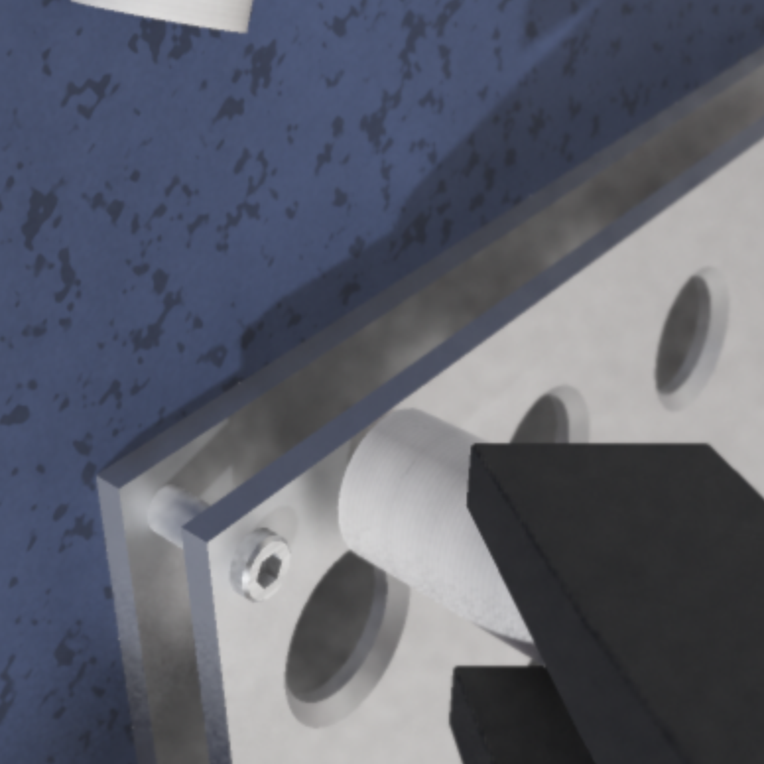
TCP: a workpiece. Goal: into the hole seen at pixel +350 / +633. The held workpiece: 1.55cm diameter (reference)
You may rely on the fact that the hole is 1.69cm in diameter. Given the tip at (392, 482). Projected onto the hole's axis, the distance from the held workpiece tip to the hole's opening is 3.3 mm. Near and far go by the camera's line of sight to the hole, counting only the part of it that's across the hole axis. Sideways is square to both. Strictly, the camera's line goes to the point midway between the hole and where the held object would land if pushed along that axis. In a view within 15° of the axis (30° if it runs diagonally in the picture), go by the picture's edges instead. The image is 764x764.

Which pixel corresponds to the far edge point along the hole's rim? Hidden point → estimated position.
(387, 650)

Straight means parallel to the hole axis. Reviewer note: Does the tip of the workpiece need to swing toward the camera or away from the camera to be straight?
The tip needs to swing 4° toward the camera.

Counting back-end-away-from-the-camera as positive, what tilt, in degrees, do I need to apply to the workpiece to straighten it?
4 degrees

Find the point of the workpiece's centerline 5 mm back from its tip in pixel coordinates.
(432, 504)

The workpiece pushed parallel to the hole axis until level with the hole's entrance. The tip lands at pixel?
(365, 469)

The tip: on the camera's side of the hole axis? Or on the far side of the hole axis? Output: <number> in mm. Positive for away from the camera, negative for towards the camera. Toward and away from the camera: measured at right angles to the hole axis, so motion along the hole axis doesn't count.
-10.6

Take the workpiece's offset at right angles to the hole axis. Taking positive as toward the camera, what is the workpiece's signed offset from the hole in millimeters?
+10.6 mm

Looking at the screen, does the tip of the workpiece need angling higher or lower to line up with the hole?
Lower

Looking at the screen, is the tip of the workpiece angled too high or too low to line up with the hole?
Too high

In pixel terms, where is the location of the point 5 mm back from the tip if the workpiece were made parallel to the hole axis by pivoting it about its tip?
(434, 503)
